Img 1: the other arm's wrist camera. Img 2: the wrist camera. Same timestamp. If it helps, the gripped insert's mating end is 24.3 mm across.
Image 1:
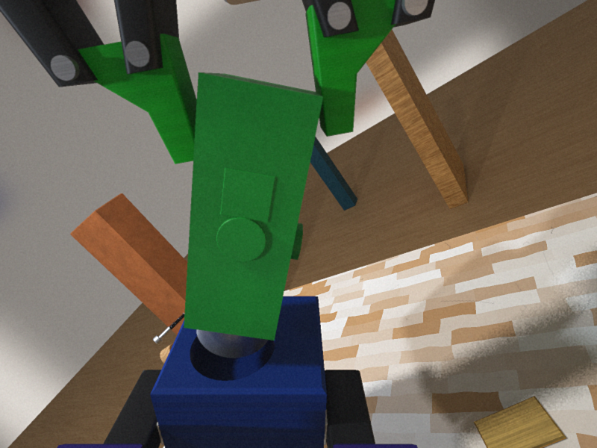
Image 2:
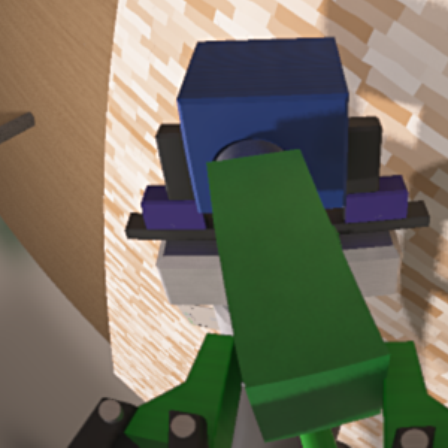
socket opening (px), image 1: (233, 345)
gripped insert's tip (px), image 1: (233, 331)
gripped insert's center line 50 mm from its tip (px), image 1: (252, 191)
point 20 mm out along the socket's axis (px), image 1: (227, 296)
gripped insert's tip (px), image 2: (251, 171)
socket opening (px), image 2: (253, 174)
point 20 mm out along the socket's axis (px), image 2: (251, 218)
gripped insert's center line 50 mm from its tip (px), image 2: (286, 299)
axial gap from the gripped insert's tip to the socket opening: 2.8 mm
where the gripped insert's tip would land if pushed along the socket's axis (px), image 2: (252, 165)
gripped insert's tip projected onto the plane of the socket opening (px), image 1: (234, 337)
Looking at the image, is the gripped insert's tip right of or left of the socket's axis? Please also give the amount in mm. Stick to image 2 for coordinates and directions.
left, 0.7 mm
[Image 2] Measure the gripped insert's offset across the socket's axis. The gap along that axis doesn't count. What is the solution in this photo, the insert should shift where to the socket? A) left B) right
B
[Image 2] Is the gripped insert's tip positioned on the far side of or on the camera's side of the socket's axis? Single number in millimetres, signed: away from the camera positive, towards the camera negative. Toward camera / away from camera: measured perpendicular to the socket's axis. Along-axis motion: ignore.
-3.5
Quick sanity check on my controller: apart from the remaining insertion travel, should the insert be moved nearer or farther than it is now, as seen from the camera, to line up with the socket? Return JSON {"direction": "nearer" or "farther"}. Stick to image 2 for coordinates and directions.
{"direction": "farther"}
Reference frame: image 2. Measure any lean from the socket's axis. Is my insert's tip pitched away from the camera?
Yes.
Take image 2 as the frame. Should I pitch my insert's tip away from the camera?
No.
